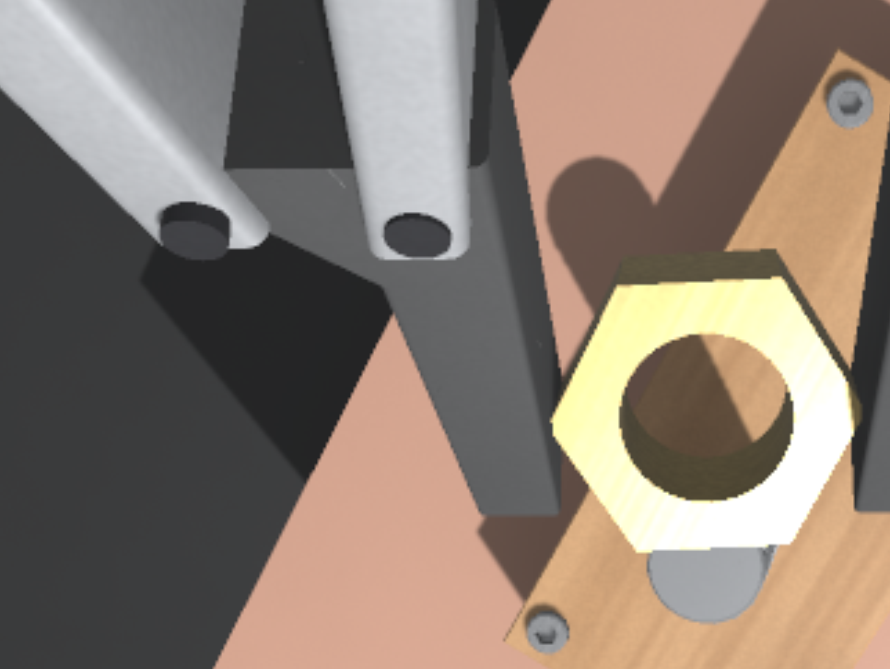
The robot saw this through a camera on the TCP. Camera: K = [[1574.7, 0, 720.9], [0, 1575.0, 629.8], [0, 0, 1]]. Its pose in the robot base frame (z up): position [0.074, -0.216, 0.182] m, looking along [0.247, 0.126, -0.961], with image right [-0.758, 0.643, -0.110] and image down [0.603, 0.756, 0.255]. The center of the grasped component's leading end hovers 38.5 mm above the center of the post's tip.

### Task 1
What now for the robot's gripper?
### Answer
Swing the grasped component's back end 7° left and 10° toward the top of the picture, pivoting on its leading end. Shift the grasped component 5 mm left and 28 mm toward the bottom of the picture. Then push it straight on.

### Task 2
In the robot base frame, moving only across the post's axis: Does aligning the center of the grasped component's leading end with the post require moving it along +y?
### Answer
yes

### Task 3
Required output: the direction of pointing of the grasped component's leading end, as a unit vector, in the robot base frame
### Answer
[-0.02, -0.21, -0.98]

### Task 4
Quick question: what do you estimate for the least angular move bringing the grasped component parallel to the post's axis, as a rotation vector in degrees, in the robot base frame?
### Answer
[12, -1, 0]

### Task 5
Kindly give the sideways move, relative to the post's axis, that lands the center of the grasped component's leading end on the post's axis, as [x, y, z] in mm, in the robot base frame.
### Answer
[21.7, 18.2, 0.0]

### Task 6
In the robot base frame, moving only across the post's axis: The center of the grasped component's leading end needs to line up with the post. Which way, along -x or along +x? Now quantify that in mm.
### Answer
22 mm +x

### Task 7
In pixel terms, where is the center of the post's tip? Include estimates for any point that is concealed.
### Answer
(705,566)

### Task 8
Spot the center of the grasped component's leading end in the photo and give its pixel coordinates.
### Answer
(706,379)

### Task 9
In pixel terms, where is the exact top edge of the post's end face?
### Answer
(705,511)

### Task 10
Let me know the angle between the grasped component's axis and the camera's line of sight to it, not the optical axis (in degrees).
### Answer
16

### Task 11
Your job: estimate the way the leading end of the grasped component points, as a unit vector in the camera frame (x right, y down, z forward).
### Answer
[-0.01, -0.42, 0.91]

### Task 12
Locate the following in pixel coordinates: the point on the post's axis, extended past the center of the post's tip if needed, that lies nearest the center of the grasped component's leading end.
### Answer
(661,645)

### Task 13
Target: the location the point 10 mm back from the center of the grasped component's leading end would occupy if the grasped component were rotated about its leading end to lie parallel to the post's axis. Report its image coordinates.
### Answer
(693,390)

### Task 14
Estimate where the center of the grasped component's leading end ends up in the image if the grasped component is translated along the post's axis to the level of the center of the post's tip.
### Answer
(743,348)

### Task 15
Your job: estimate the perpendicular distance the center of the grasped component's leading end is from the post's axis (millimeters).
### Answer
28
